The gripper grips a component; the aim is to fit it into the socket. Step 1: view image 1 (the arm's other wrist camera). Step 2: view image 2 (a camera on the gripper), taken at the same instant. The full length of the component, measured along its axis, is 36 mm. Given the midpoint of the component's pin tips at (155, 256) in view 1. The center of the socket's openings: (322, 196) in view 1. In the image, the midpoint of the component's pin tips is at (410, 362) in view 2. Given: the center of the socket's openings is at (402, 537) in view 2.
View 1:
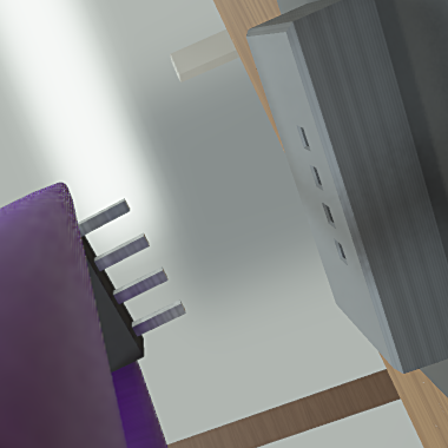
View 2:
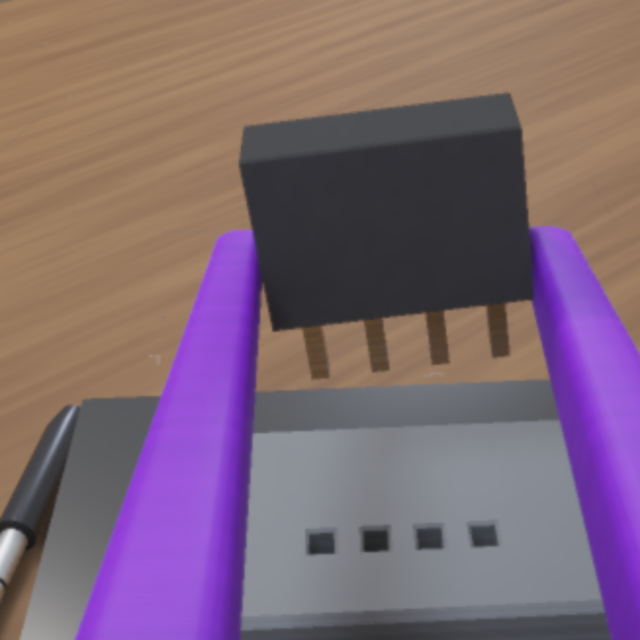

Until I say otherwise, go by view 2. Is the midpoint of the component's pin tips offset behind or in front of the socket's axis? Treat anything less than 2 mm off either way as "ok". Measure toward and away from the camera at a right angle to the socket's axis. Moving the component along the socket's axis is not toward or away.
ok

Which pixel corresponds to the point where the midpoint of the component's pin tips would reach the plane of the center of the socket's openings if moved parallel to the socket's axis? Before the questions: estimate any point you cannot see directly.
(410, 538)

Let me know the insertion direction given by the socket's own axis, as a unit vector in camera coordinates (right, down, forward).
[0.02, 0.89, 0.45]

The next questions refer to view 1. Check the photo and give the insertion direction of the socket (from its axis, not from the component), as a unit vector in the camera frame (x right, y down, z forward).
[0.92, -0.36, -0.15]

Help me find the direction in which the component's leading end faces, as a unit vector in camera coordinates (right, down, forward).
[0.87, -0.44, -0.20]

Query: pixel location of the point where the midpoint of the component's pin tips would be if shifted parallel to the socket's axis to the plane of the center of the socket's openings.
(321, 191)

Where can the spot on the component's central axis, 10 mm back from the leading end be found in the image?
(111, 278)

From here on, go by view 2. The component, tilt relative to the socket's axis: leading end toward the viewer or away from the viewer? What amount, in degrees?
1 degree toward

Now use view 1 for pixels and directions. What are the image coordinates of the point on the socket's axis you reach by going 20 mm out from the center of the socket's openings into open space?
(223, 235)

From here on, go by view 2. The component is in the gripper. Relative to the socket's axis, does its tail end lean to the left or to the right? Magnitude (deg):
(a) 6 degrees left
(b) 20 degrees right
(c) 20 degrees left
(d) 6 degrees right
a

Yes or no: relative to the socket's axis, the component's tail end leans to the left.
Yes

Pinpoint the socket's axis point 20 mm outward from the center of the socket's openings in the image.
(402, 437)

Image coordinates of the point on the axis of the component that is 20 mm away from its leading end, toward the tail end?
(393, 238)

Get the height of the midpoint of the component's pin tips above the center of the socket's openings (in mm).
33.8
